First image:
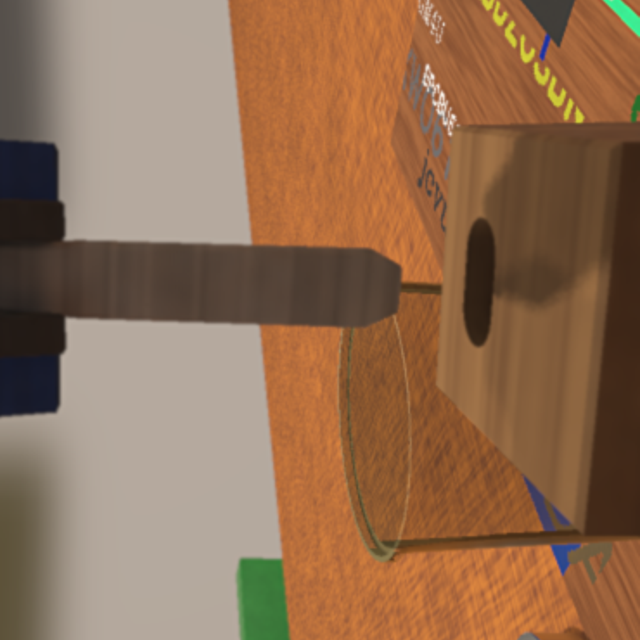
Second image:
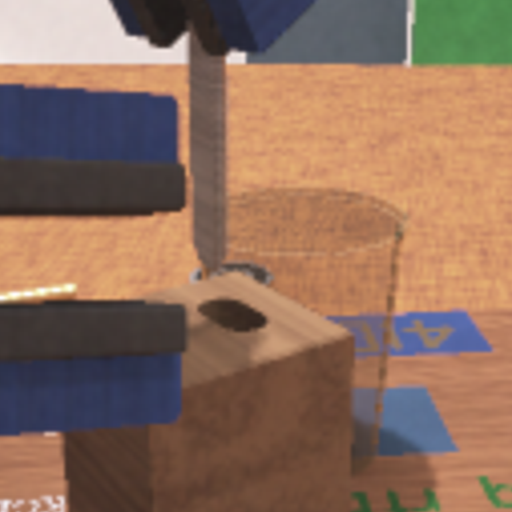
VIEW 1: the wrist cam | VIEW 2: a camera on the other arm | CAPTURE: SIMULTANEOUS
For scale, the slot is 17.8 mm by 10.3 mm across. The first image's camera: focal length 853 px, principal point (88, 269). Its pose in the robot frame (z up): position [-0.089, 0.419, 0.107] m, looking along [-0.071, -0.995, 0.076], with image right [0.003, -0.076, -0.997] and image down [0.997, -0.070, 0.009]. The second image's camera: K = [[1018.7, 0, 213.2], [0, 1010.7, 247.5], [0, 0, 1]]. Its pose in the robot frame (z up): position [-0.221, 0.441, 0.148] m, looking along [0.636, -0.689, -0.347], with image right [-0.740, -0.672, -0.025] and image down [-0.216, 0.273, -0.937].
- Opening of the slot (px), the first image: (478, 282)
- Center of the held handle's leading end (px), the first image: (398, 289)
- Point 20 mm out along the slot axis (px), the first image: (328, 283)
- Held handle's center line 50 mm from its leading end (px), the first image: (18, 277)
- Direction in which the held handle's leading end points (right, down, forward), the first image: [1.00, 0.03, -0.06]
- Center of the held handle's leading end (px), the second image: (210, 265)
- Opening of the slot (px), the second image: (232, 314)
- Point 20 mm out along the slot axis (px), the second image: (230, 222)
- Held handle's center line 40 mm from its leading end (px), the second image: (207, 65)
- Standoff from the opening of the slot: 12 mm
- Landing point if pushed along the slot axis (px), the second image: (211, 321)
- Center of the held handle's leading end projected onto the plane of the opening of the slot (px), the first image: (494, 288)
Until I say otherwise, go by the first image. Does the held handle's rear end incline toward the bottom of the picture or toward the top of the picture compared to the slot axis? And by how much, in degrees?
Up, 2 degrees
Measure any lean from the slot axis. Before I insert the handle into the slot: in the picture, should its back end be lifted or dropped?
Dropped
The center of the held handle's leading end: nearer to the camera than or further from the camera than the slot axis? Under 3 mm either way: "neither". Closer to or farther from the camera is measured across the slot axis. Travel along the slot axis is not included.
Nearer
